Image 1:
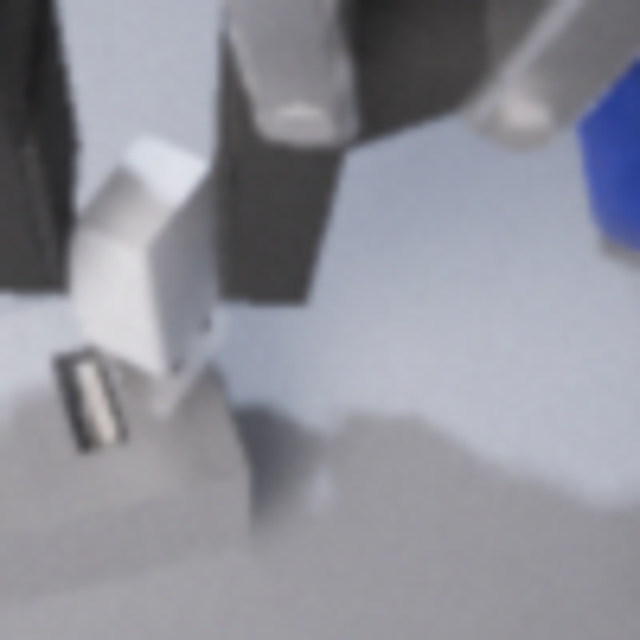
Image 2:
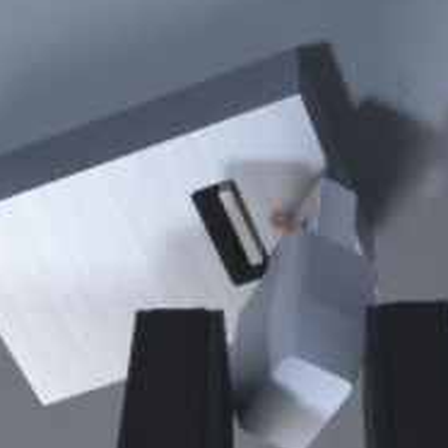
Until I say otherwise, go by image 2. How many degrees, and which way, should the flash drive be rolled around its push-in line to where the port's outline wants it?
50° counterclockwise.

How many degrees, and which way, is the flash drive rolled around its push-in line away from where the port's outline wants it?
50° clockwise.

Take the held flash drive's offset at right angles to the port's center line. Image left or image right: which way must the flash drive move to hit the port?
Image left

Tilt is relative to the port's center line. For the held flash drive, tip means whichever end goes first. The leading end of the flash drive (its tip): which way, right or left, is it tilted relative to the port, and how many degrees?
Right, 4°

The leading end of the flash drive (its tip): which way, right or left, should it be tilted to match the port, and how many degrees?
Left, 4°

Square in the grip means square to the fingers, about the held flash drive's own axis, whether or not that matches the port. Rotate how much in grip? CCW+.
+30°

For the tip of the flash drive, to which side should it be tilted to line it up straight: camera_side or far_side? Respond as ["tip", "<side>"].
["tip", "far_side"]

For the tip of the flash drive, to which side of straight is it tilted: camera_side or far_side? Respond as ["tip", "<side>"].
["tip", "camera_side"]

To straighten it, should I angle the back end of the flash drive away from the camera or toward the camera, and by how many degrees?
Toward the camera, 7 degrees

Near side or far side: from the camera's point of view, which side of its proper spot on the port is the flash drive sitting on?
Near side
